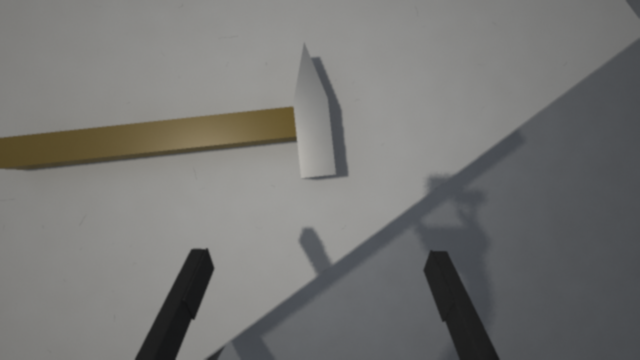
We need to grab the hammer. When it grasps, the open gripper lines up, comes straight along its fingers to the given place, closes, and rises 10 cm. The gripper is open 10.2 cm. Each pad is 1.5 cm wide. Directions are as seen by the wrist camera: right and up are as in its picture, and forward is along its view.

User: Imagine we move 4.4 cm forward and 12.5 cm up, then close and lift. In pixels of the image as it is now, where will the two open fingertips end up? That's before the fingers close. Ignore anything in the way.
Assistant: [239, 41] and [399, 43]

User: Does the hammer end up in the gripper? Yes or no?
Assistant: No
